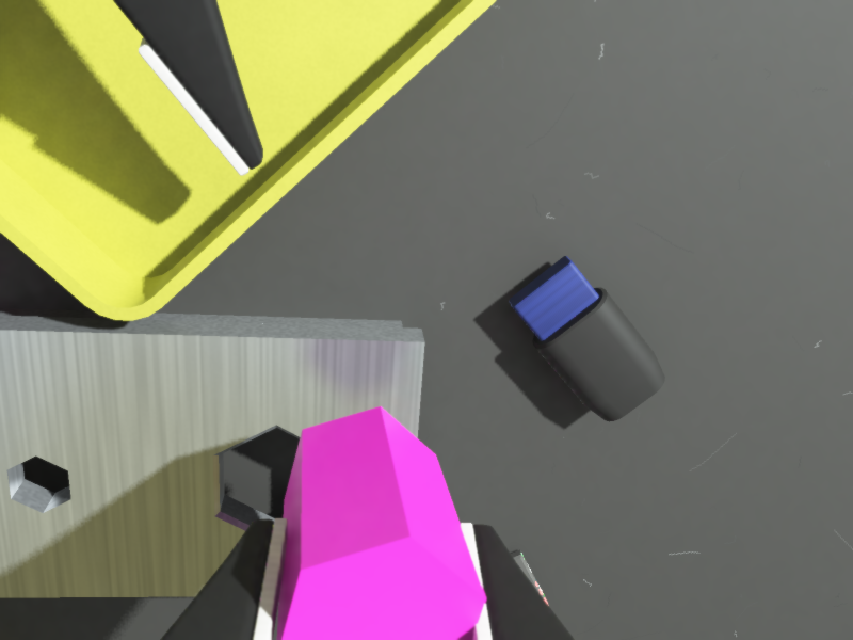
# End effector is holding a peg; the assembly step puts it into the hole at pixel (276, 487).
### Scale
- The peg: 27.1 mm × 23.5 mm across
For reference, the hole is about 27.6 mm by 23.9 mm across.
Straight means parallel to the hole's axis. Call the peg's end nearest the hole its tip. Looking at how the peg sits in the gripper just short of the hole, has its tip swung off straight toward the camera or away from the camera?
Its tip has swung 5.0° away from the camera.
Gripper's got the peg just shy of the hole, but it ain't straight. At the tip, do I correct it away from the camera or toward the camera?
Toward
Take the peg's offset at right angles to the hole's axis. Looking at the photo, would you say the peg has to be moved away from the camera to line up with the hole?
Yes
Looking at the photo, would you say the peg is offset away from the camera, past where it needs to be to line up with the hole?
No
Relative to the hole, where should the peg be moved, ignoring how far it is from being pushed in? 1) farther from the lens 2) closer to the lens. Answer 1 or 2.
1
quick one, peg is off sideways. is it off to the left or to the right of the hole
to the right
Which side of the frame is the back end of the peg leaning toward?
Right
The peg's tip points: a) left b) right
a
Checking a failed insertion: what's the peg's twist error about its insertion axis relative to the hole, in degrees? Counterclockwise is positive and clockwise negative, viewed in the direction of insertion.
-12.2°
